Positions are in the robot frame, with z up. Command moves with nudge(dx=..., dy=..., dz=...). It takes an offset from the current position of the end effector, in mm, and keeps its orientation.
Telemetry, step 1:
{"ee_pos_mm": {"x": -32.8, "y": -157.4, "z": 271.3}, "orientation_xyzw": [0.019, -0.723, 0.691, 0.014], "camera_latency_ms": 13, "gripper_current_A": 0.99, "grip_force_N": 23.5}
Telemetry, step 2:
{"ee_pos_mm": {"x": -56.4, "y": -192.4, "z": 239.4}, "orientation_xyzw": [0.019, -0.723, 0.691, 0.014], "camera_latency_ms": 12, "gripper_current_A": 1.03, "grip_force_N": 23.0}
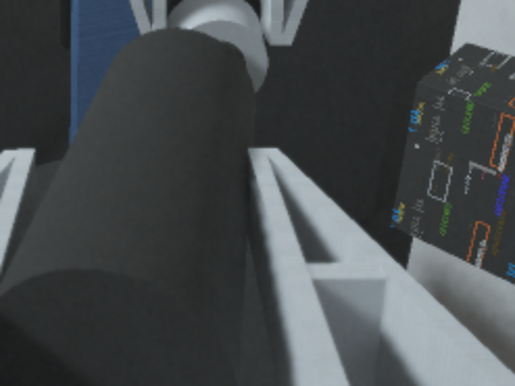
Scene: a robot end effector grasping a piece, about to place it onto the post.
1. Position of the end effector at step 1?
{"x": -32.8, "y": -157.4, "z": 271.3}
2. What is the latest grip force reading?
23.0 N
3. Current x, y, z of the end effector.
{"x": -56.4, "y": -192.4, "z": 239.4}
